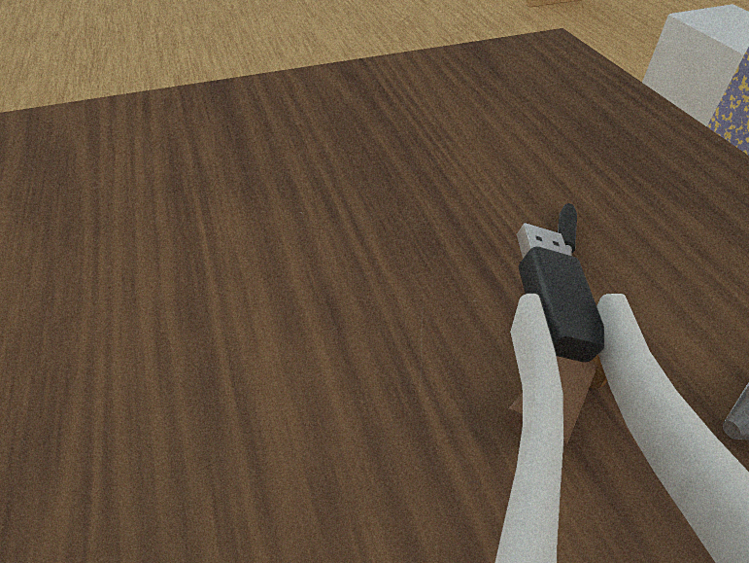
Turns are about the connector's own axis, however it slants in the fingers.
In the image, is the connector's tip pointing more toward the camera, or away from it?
Away
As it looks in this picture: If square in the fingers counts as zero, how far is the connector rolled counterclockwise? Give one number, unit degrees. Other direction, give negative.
-19
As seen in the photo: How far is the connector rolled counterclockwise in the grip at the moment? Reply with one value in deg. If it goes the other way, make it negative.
-19
